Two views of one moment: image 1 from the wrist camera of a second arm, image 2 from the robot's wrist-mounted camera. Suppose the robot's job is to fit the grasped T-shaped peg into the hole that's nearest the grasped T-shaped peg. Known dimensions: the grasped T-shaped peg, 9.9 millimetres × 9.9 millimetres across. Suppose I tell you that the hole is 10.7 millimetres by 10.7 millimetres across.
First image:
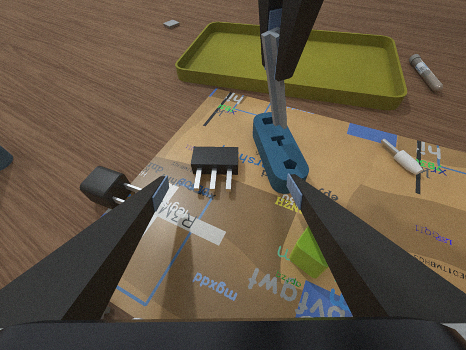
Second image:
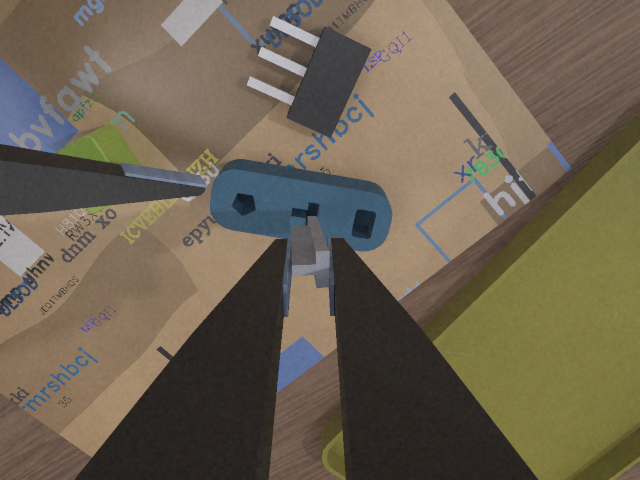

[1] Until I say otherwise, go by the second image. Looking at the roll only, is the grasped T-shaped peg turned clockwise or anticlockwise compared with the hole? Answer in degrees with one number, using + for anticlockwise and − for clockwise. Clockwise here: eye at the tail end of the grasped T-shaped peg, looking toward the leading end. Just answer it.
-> 11

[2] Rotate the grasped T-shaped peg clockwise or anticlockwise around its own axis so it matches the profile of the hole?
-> Clockwise

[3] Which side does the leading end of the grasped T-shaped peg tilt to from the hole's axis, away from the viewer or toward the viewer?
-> Away

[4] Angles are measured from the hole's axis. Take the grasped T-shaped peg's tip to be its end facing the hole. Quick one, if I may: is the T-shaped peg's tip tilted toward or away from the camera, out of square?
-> Away

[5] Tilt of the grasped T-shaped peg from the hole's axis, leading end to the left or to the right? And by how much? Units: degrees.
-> Left, 2°

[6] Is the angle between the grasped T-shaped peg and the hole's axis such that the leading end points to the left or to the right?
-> Left

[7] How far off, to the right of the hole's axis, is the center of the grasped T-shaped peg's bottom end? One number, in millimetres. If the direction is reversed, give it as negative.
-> 0
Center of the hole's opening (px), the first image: [279, 140]
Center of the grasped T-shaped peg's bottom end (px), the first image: [282, 124]
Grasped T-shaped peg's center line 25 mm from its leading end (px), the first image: [279, 97]
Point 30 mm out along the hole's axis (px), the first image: [284, 109]
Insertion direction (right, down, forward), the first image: [0.03, 0.60, 0.80]
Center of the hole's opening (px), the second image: [304, 214]
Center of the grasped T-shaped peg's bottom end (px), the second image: [303, 228]
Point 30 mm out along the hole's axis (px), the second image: [302, 242]
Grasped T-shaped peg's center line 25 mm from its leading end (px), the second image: [305, 240]
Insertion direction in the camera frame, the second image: [0.00, -0.38, 0.92]
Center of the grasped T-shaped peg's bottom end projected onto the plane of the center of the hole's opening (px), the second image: [304, 214]
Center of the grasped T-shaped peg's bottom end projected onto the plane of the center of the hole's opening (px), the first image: [279, 140]
